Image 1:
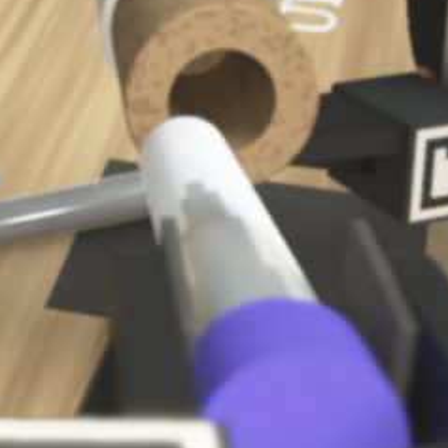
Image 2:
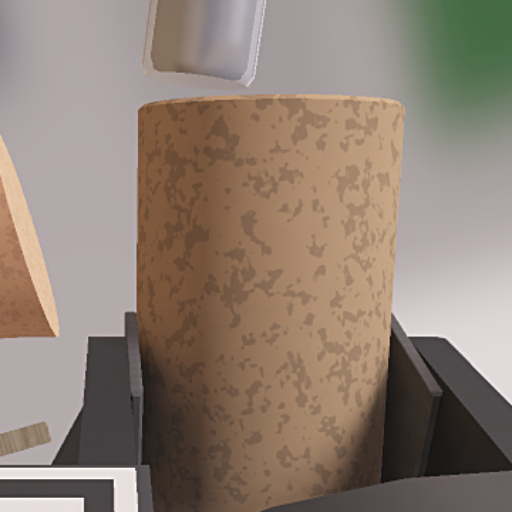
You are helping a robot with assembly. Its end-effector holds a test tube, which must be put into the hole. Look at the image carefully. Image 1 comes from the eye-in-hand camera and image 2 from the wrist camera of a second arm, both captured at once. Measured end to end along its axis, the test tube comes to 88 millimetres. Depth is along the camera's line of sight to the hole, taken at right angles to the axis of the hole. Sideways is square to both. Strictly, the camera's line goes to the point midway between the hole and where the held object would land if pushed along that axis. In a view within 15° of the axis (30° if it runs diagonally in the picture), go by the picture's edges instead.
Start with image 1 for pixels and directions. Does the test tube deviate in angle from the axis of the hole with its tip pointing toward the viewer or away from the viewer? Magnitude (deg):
away, 6.9 degrees
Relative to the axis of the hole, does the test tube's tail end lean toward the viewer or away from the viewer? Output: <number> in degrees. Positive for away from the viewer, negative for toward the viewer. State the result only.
-6.9
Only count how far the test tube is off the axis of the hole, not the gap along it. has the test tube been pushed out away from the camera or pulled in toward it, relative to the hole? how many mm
pushed out away from the camera, 4.6 mm
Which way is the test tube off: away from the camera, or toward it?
away
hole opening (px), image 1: (222, 102)
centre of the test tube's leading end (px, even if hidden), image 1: (183, 160)
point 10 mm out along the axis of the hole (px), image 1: (232, 126)
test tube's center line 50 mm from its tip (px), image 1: (230, 276)
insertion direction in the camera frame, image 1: [-0.02, -0.44, 0.90]
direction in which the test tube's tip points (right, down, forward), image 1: [-0.01, -0.33, 0.94]
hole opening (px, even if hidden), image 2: (268, 106)
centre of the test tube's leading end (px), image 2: (196, 81)
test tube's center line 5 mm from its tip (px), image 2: (203, 30)
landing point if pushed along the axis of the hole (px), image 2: (195, 110)
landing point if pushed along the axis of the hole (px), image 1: (181, 152)
